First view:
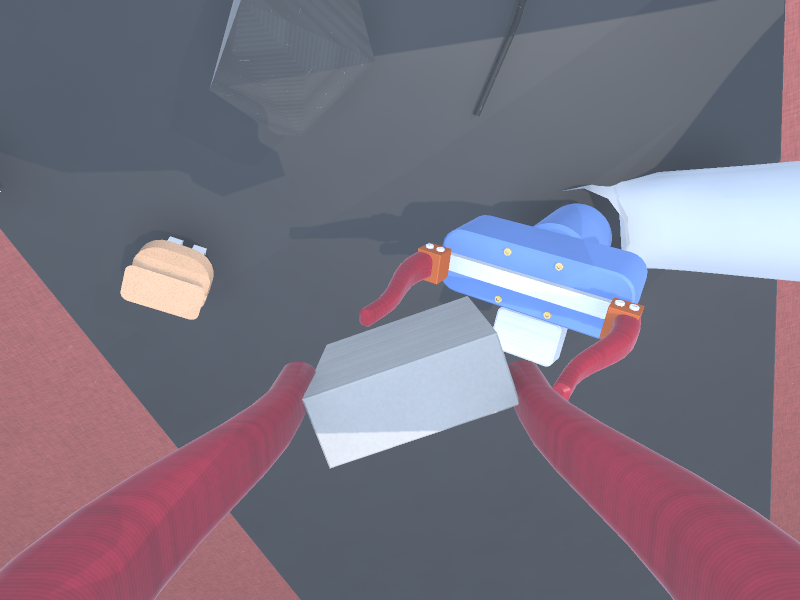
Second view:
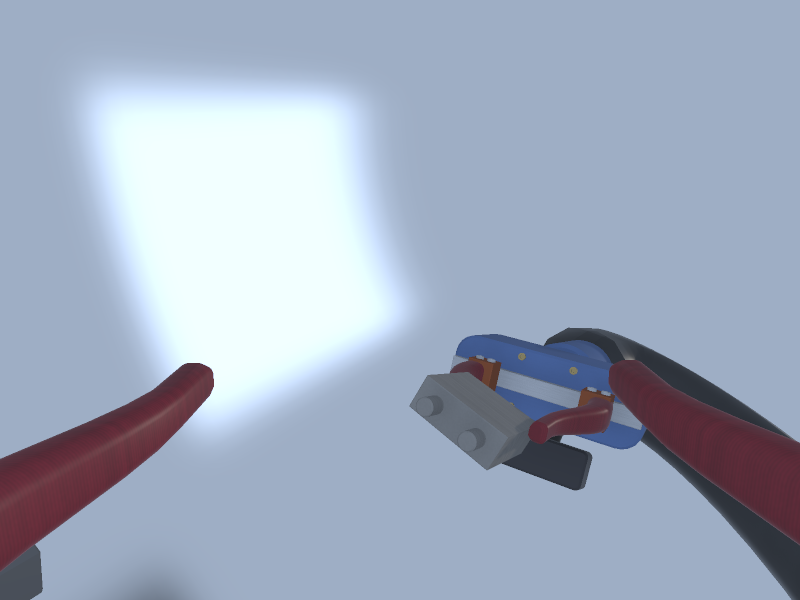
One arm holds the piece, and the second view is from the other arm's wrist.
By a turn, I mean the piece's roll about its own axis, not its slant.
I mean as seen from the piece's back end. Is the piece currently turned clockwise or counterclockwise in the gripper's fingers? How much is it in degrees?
Counterclockwise, 18.7°
